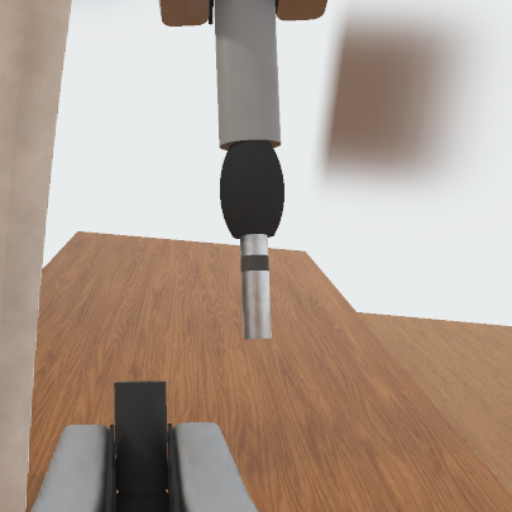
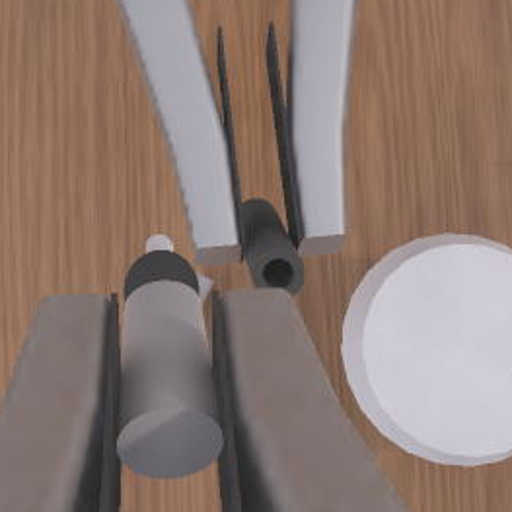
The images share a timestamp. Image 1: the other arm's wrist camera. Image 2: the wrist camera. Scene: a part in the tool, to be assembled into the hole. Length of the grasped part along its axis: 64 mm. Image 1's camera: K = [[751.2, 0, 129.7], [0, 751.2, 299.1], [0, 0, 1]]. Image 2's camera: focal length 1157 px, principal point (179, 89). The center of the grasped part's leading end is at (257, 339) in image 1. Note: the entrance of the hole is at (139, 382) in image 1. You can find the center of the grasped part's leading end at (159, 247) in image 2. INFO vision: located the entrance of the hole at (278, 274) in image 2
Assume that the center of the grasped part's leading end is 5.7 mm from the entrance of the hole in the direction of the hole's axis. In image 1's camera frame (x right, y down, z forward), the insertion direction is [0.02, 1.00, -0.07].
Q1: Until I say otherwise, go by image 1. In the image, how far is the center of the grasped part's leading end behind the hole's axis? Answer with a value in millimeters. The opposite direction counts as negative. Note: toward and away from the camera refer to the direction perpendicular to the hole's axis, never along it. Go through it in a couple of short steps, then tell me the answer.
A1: Image 1: tip at (257, 339), hole at (139, 382)
Image 2: tip at (159, 247), hole at (278, 274)
Let g be the gap along the axis, d the offset away from image 1's camera, and s the offset to the right in image 1
s ≈ 16.6 mm
In image 1 it looks 5.5 mm out along the axis: 1.0 g + 0.03 d = 5.5
In image 2 it looks -9.2 mm out along the axis: 0.28 g + 0.89 d - 0.35 s = -9.2
Solving: g = 5.7 mm, d = -5.6 mm
=> -5.6
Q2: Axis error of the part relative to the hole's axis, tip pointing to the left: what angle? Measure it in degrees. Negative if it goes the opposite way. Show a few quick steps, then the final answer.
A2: Tip at (257, 339)
30 mm back along its center line: (249, 123)
If it were straight, that would be at (250, 123)
The difference has a component of 1.3 px to the left
At about 7.26 px/mm, that's 1.3 / 7.26 = 0.2 mm
Its back end leans asin(0.2 / 30) = 0° that way
=> 0
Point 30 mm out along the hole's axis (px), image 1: (135, 178)
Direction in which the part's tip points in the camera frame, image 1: [0.03, 1.00, -0.08]
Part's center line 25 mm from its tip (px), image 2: (162, 301)
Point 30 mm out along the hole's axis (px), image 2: (307, 344)
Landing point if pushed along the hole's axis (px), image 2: (158, 237)
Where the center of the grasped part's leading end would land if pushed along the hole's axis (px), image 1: (259, 381)
